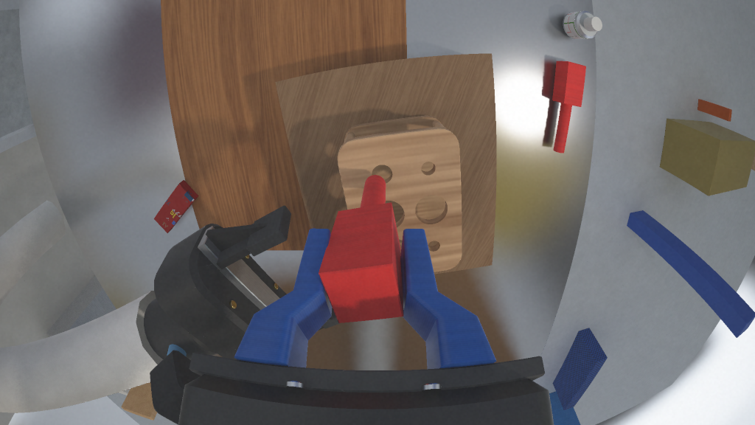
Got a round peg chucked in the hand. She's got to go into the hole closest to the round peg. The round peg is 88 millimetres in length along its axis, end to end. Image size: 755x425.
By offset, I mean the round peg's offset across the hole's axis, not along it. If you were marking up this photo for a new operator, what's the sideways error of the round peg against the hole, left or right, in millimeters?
Left, 3.9 mm

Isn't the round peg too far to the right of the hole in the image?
No

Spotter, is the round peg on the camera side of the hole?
No

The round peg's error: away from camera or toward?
Away from the camera.

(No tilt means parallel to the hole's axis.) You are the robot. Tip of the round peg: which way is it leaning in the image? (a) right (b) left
a

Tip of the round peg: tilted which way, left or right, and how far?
2° to the right

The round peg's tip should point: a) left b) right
a
